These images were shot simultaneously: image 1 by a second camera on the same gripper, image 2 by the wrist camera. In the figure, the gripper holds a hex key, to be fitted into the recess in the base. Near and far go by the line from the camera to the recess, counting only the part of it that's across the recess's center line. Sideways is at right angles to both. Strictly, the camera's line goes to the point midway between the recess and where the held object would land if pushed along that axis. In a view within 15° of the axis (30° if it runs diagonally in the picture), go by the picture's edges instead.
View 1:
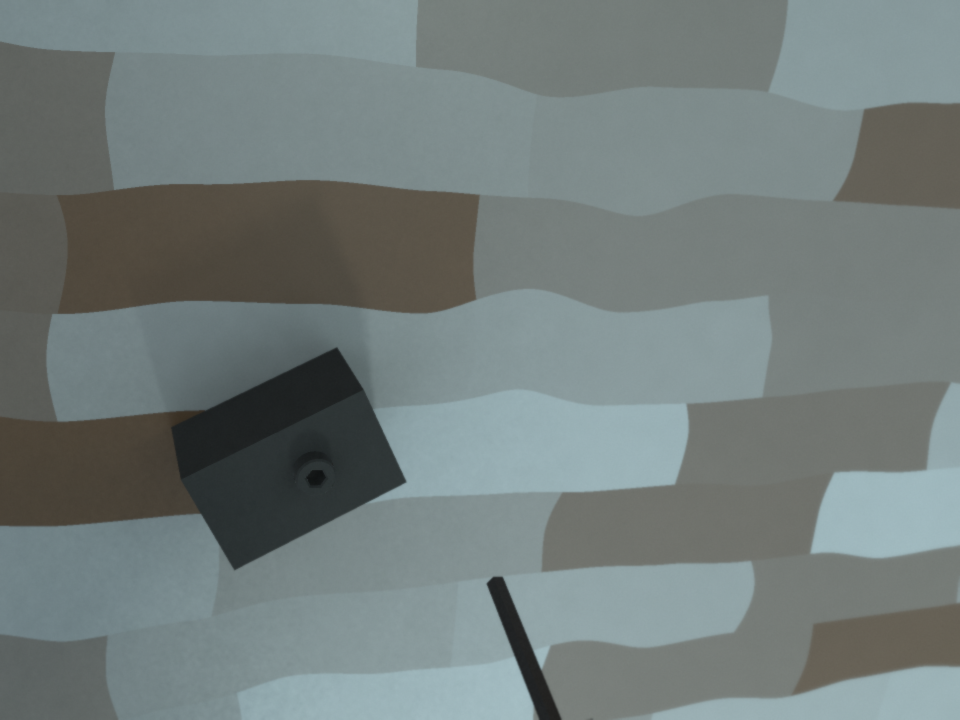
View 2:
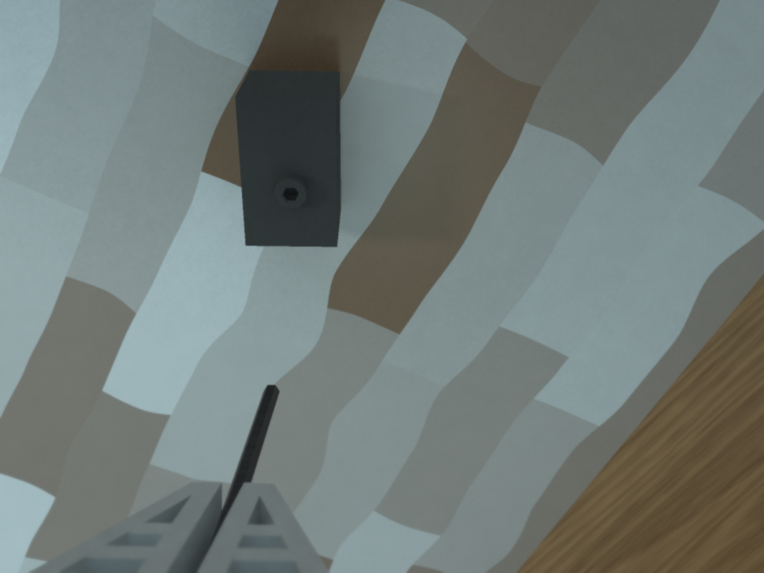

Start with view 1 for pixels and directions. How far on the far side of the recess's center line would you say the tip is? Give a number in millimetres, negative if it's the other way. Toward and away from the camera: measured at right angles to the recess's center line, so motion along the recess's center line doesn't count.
0
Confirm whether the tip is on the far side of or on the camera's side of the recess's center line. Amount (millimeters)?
0 mm
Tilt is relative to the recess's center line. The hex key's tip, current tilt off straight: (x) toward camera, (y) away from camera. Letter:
x
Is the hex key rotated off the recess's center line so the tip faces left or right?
right
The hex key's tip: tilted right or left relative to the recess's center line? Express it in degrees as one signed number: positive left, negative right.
-7.1
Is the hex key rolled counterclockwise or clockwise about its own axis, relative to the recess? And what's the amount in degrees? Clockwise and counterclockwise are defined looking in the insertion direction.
clockwise, 0.6°
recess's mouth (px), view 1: (316, 478)
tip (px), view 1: (495, 583)
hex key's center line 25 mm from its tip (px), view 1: (541, 696)
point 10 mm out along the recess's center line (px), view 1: (326, 501)
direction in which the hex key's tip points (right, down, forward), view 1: [-0.24, -0.44, 0.87]
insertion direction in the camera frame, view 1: [-0.33, -0.35, 0.88]
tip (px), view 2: (271, 390)
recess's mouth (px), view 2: (290, 194)
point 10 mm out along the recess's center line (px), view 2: (287, 210)
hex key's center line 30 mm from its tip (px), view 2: (243, 475)
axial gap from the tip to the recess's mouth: 57 mm
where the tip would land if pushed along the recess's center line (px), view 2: (296, 262)
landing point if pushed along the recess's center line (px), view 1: (399, 433)
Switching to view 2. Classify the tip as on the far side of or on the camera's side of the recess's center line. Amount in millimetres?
far side, 18 mm
